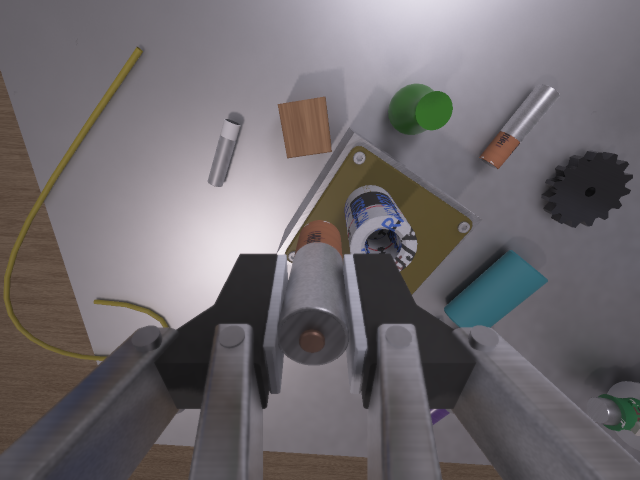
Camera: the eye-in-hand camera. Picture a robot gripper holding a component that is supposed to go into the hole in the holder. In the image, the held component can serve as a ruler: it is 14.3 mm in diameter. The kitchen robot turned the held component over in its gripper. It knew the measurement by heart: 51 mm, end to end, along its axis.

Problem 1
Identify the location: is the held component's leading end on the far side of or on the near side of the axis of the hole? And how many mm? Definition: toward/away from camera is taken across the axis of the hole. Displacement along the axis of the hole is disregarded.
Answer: near side, 16 mm
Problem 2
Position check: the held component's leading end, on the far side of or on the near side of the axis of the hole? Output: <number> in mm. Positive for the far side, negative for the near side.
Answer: -16
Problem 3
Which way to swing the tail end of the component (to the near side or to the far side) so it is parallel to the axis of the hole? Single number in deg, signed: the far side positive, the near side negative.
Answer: 0
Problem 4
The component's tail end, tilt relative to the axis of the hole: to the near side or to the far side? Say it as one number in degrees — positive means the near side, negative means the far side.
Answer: 0
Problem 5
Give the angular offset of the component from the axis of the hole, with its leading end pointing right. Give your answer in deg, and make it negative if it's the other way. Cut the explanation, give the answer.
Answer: 0
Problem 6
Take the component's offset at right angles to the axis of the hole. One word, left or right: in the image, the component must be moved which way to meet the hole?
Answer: right
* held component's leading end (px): x=319, y=239
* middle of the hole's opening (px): x=383, y=247
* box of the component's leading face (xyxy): [299, 219, 340, 258]
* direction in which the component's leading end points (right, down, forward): [0.04, -0.40, 0.92]
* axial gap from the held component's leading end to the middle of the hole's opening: 19 mm
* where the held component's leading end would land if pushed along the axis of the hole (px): x=321, y=221
